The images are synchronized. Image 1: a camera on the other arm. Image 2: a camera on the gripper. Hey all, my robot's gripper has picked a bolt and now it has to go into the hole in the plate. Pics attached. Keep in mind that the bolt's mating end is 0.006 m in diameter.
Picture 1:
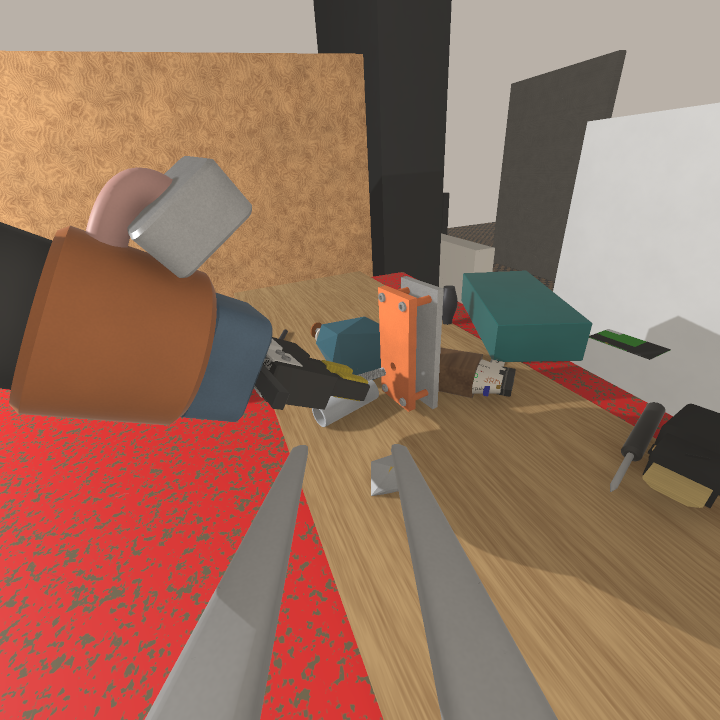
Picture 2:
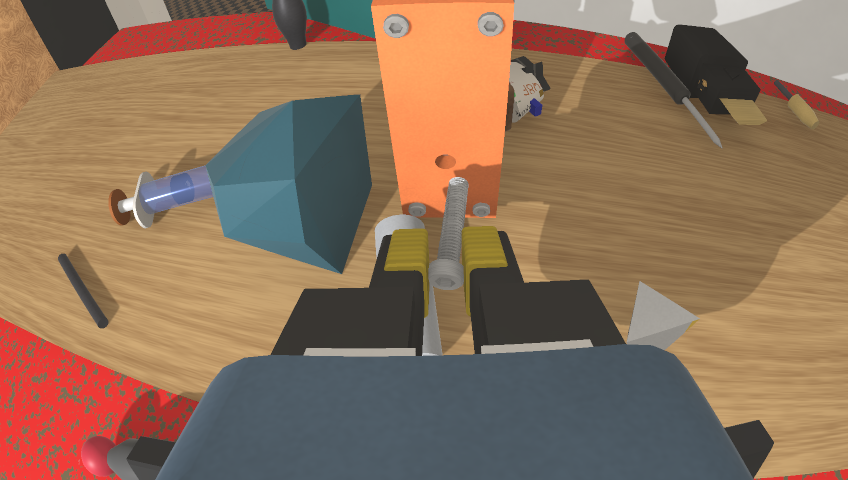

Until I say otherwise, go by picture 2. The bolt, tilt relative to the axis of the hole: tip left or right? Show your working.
Tip at [458, 183]
30 mm back along its center line: [446, 271]
If it were straight, that would be at [458, 272]
The difference has a component of 11.9 px left
At about 3.93 px/mm, that's 11.9 / 3.93 = 3.0 mm
Its back end leans asin(3.0 / 30) = 6° that way, so its tip points right
So: Right

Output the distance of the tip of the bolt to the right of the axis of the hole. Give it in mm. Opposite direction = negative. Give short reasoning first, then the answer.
Tip at [458, 183], hole at [445, 161]
Gap along the axis ≈ 10.6 mm
Pushed straight in, it lands at [458, 157]
Its miss has a component of 13.1 px right
Scale that way ≈ 3.23 px/mm
Offset = 13.1 / 3.23 = 4.1 mm
So: 4.1

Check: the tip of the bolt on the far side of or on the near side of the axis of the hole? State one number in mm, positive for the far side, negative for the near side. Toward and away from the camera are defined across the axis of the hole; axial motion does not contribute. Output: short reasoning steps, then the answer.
Picture 2: tip at [458, 183], hole at [445, 161]
Picture 1: tip at [383, 371], hole at [393, 366]
Let g be the gap along the axis, d the offset away from picture 2's camera, and s the offset to the right in picture 2
s ≈ 4.1 mm
In picture 2 it looks 6.2 mm out along the axis: 0.72 g + 0.7 d - 0.01 s = 6.2
In picture 1 it looks 0.9 mm across the axis (down is positive): 0.81 d + 0.59 s = 0.9
Solving: g = 10.5 mm, d = -1.9 mm
So: -1.9

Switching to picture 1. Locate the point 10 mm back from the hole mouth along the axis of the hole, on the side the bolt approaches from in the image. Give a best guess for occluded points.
[381, 371]

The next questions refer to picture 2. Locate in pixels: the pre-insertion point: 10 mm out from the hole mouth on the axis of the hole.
[444, 185]

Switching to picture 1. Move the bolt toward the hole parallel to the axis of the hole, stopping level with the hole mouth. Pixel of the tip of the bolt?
[396, 366]

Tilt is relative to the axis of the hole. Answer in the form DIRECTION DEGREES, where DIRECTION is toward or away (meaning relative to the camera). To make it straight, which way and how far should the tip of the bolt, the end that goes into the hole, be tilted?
away 5

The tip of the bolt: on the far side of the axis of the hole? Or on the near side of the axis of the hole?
Near side

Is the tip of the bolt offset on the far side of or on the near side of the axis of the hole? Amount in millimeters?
4.4 mm to the near side

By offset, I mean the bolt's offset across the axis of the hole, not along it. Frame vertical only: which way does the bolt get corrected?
Toward the top

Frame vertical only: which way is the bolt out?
Toward the bottom
